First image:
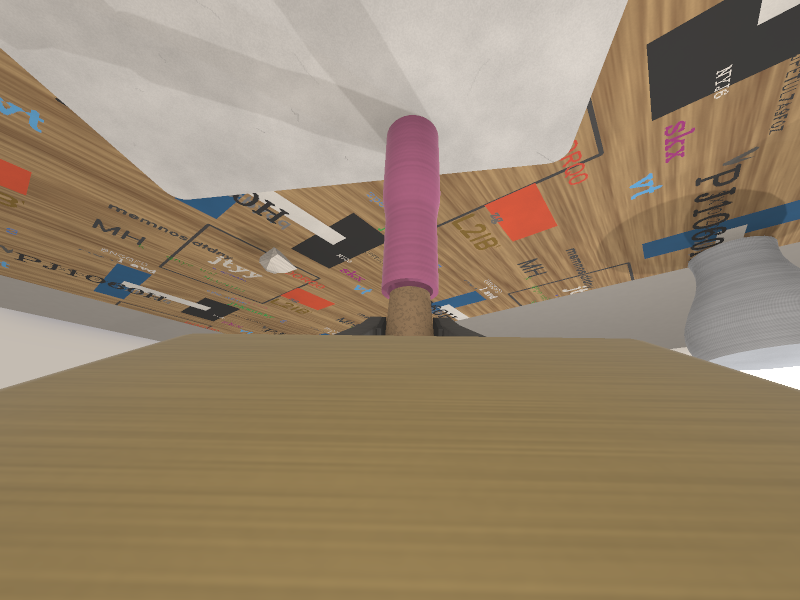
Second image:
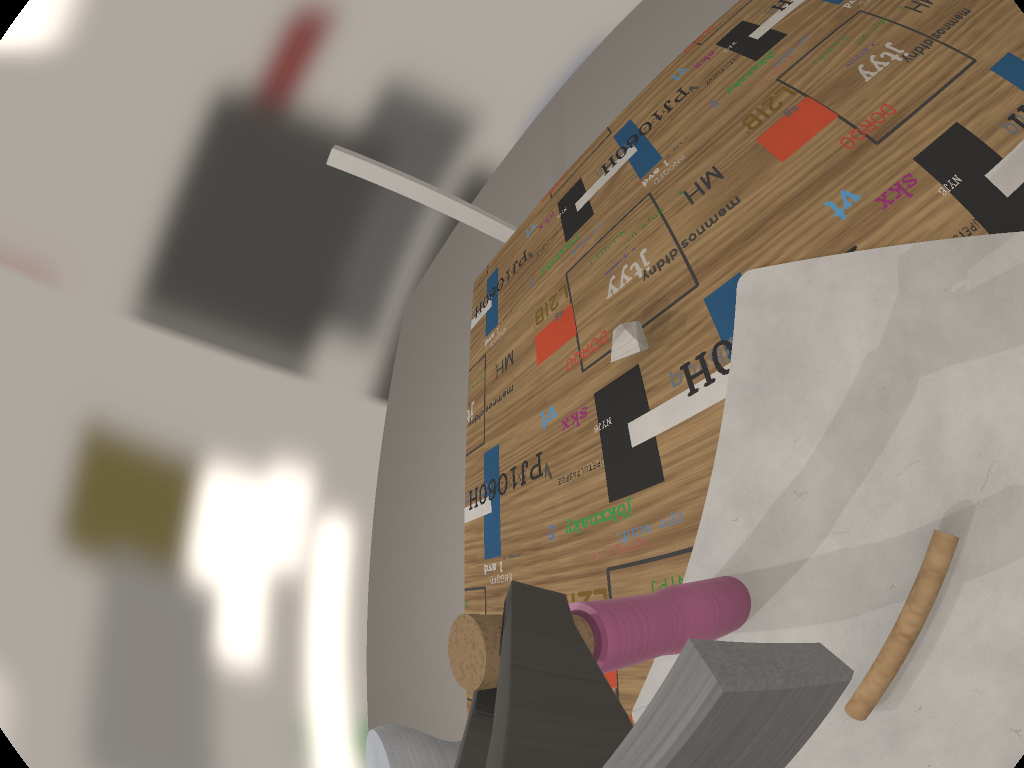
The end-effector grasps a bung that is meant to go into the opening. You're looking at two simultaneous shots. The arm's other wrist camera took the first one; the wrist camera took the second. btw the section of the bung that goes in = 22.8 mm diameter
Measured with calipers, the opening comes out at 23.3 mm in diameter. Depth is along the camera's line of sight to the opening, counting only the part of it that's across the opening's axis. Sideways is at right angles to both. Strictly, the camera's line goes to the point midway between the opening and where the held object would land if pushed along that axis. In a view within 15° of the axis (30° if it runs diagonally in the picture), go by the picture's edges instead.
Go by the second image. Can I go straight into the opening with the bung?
Yes. It's lined up and straight, so guide it straight in.
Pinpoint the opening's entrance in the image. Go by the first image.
(409, 291)
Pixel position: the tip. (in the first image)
(409, 295)
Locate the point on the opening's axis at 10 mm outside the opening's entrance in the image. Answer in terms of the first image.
(409, 310)
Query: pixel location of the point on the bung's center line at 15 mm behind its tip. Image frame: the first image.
(409, 323)
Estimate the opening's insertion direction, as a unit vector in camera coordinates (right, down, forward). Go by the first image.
[0.02, -0.91, 0.42]
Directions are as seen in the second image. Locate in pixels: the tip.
(573, 641)
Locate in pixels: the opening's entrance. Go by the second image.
(577, 640)
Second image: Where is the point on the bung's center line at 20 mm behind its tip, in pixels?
(526, 647)
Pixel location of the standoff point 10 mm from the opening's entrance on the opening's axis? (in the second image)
(555, 644)
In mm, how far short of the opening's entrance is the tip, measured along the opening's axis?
2.0 mm
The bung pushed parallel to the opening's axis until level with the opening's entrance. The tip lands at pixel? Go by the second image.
(577, 640)
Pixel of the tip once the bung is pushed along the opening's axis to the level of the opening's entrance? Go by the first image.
(409, 291)
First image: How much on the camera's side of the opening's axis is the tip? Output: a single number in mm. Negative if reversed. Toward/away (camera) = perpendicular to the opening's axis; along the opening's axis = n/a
+0.1
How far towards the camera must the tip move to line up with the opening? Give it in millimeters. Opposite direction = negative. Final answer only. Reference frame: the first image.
-0.1
